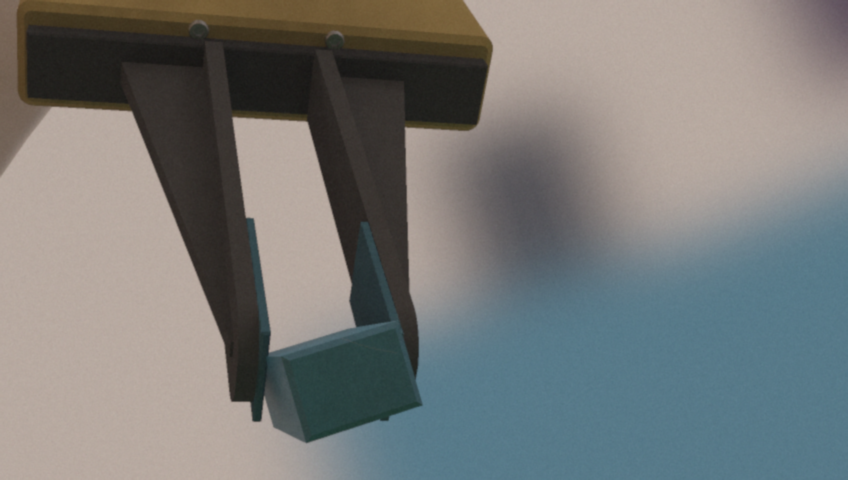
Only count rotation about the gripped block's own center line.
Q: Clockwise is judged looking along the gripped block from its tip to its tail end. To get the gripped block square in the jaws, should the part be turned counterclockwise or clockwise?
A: clockwise
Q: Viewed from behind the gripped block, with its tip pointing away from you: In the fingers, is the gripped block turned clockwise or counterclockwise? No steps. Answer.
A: clockwise
